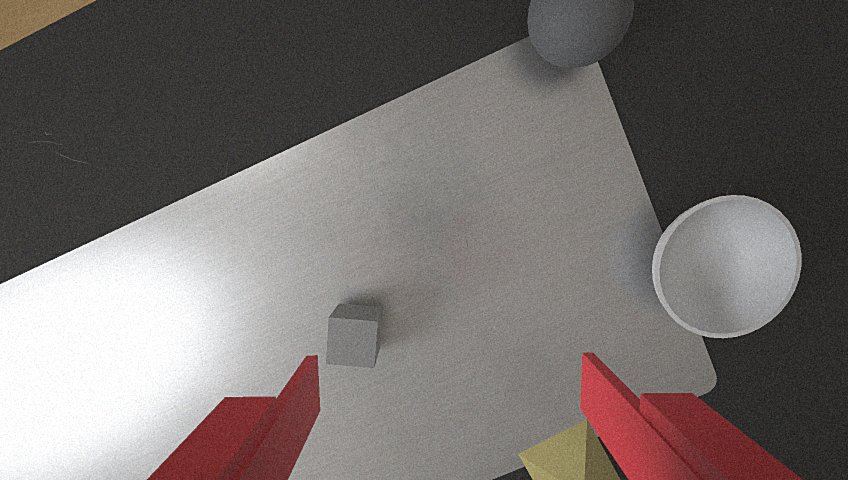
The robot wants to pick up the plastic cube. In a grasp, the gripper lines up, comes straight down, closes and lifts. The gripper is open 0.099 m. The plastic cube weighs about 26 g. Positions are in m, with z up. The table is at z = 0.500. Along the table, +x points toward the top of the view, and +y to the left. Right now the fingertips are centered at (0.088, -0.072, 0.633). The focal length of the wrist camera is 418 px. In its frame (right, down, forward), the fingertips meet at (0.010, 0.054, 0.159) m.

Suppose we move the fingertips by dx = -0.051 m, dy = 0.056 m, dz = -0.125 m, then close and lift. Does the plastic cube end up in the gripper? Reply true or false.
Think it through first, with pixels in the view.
Open fingertips: (287, 367) and (430, 365)
Their height above the table: 0.008 m
Way in: clear.
The fingers overlap it by 0.023 m from their tips.
They only catch its edge, so the first finger pushes it aside.
Answer: false
